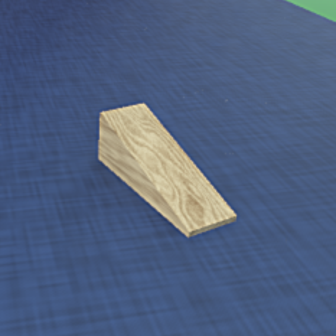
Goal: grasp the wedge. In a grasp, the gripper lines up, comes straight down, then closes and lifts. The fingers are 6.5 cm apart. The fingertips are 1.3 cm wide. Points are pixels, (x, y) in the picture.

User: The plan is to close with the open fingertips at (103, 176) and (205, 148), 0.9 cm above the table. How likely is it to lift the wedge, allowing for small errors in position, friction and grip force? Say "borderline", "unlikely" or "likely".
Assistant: likely
